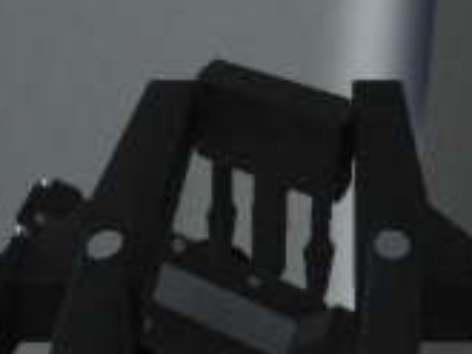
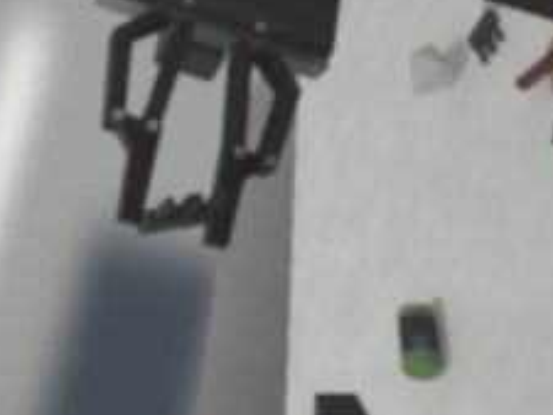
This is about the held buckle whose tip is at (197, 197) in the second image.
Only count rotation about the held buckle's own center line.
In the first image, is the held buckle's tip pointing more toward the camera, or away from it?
away
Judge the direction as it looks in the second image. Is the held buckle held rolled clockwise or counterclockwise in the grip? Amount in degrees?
counterclockwise, 23°
